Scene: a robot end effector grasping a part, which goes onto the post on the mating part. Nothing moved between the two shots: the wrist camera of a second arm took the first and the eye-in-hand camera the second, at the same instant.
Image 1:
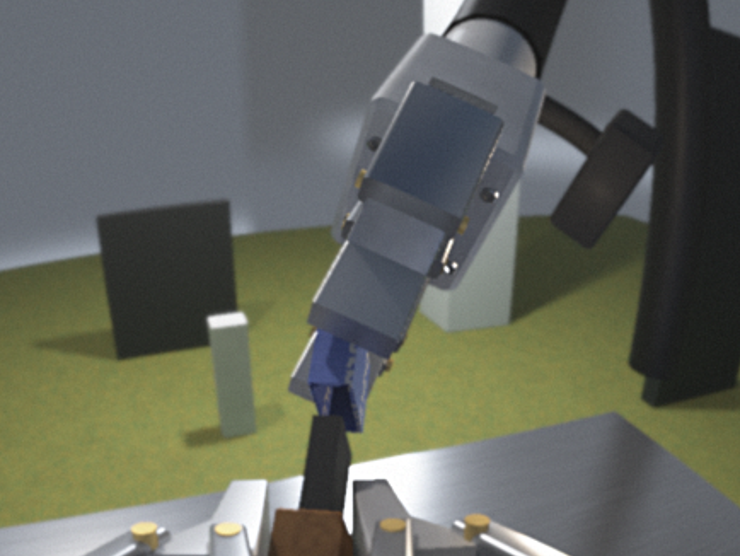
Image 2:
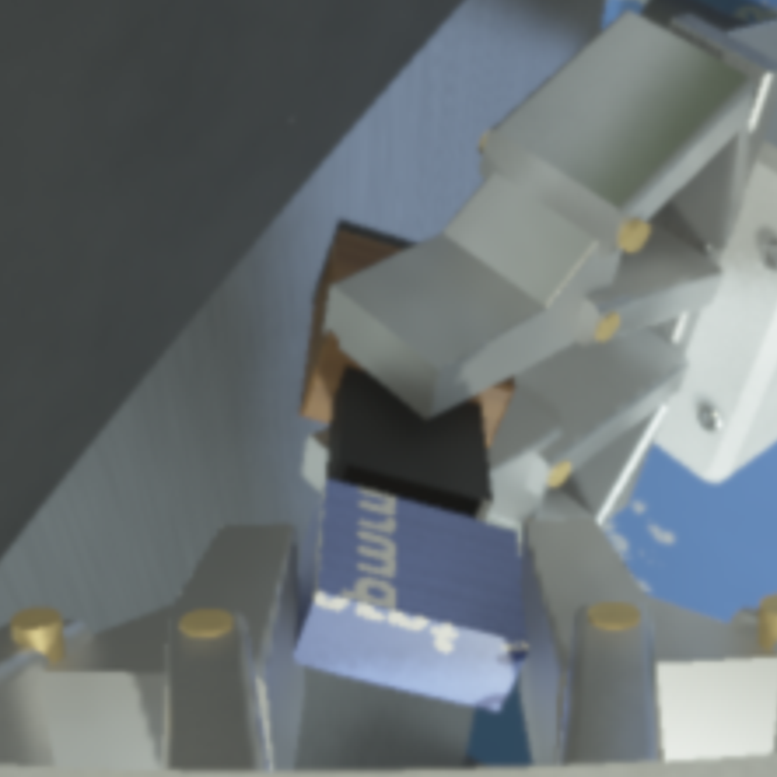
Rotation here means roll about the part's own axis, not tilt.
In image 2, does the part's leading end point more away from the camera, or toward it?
Away
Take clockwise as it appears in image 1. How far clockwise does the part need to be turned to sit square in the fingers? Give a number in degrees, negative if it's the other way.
19.6
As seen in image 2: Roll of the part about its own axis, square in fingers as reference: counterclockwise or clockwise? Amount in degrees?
19.6 deg clockwise
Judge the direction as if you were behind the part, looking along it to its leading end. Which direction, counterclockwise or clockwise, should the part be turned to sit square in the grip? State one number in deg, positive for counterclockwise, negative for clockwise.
19.6
